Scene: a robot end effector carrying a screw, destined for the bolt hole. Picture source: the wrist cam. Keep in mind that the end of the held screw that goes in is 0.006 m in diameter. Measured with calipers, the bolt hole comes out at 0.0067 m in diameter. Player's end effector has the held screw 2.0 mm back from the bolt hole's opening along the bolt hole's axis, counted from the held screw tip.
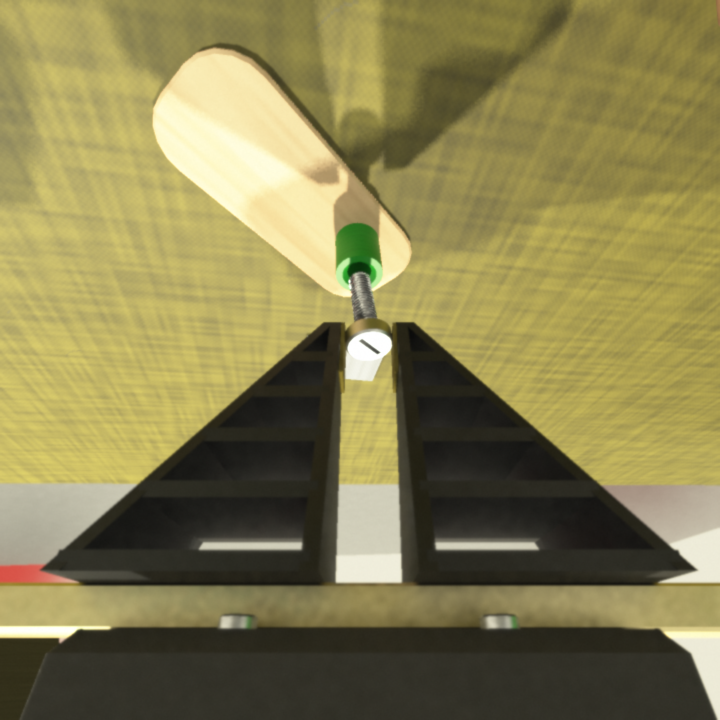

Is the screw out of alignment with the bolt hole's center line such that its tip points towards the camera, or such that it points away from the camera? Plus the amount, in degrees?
away, 0.1°

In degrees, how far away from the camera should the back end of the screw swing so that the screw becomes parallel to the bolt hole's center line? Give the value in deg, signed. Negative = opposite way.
0.1

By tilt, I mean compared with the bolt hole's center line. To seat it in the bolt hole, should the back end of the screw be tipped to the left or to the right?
left
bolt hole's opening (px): (359, 274)
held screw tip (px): (359, 279)
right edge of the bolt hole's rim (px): (371, 274)
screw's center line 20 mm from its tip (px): (368, 335)
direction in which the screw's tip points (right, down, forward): [-0.12, -0.78, 0.61]
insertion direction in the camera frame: [-0.06, -0.79, 0.61]
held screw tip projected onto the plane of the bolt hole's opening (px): (359, 275)
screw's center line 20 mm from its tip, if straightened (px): (363, 335)
